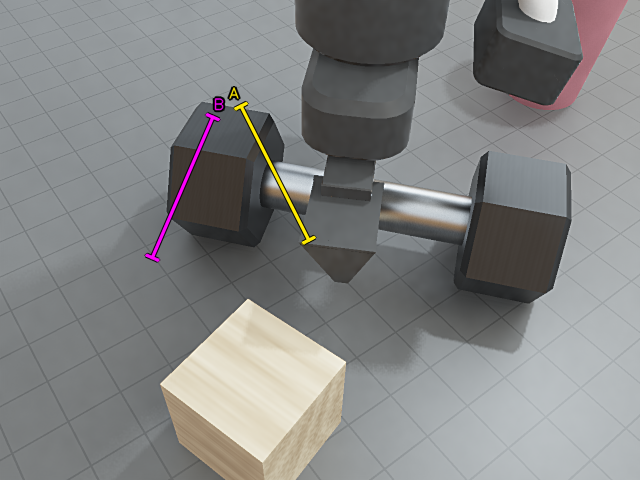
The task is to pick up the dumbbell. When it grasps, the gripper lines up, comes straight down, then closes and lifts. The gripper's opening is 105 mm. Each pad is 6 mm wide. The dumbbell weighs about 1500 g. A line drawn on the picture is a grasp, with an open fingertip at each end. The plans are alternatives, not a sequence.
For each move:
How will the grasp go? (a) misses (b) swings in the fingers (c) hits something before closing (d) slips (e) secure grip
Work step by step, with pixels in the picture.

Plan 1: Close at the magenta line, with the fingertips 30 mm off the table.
Open fingertips: [152, 257] and [212, 117]
Way in: clear.
The fingers overlap it by 30 mm from their tips.
They meet a corner or a slope.
That's too steep for friction to hold.
Answer: d

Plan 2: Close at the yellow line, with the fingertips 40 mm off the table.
Open fingertips: [241, 106] and [308, 240]
Way in: clear.
The fingers overlap it by 20 mm from their tips.
They meet a corner or a slope.
That's too steep for friction to hold.
Answer: d
